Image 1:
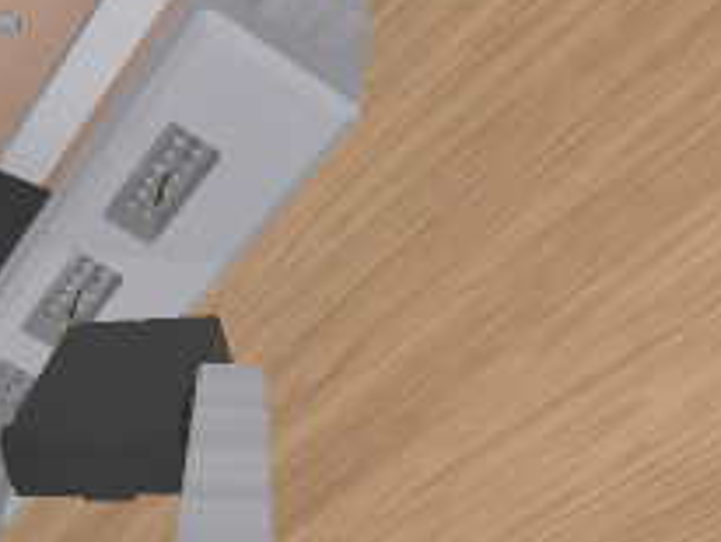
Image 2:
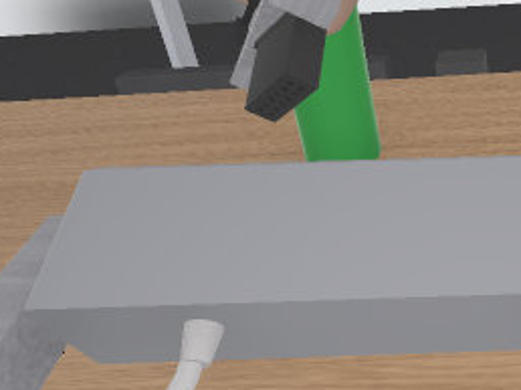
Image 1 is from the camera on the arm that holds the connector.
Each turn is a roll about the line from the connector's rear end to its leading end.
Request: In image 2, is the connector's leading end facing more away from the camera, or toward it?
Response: toward
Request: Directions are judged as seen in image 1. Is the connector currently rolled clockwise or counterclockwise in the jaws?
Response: counterclockwise
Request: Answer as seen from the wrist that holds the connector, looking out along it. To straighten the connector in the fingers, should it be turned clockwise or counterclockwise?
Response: clockwise
